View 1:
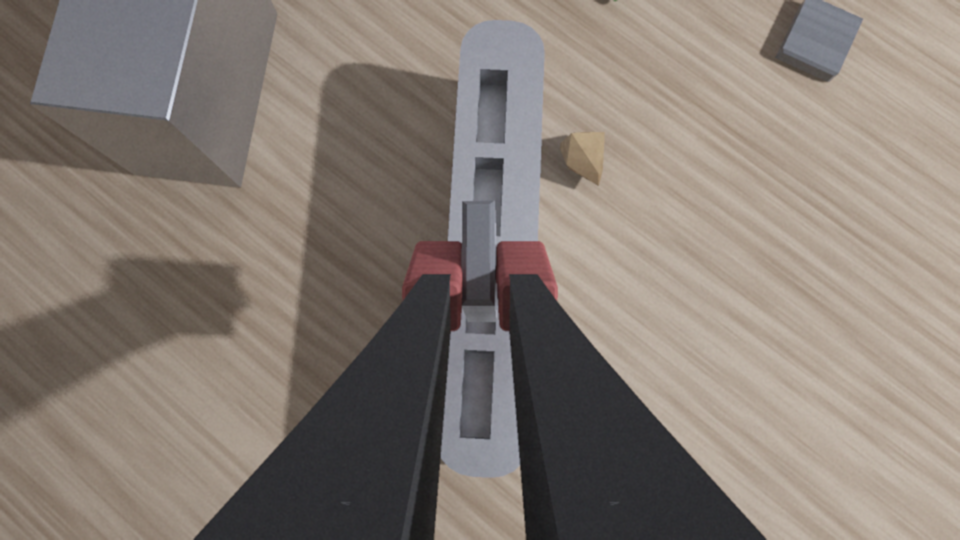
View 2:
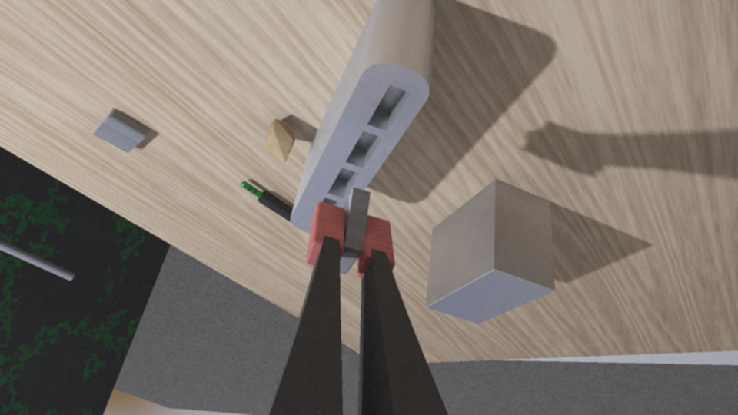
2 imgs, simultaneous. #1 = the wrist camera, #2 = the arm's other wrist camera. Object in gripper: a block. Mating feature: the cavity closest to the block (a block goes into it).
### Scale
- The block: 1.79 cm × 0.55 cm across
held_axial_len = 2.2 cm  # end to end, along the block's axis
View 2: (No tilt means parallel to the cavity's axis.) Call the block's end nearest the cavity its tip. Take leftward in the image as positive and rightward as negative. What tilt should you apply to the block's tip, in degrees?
-2°

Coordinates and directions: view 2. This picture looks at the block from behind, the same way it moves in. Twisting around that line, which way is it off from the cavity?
Counterclockwise.

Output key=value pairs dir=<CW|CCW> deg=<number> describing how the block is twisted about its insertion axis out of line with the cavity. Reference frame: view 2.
dir=CCW deg=3

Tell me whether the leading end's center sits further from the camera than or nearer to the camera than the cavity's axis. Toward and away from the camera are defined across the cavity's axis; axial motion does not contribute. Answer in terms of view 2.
nearer

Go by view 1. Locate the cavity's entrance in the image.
[482, 291]

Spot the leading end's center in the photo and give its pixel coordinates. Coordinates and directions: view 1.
[482, 277]

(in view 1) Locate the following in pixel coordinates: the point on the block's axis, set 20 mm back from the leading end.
[478, 254]

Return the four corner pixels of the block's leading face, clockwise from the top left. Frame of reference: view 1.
[472, 237], [491, 237], [492, 318], [472, 318]

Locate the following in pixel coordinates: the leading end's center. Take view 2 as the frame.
[354, 201]

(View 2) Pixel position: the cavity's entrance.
[363, 150]

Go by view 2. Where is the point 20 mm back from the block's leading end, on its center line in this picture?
[346, 257]

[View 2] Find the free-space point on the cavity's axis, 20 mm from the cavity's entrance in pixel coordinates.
[354, 198]

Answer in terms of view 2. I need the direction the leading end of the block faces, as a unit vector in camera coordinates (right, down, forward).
[0.11, -0.85, 0.52]

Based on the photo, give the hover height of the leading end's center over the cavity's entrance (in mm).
21.7 mm

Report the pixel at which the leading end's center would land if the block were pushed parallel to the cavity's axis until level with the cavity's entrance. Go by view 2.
[364, 149]

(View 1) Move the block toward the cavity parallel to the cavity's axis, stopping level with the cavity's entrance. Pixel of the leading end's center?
[481, 295]

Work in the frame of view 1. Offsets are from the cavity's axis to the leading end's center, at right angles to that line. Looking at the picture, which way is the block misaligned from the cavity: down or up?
Down
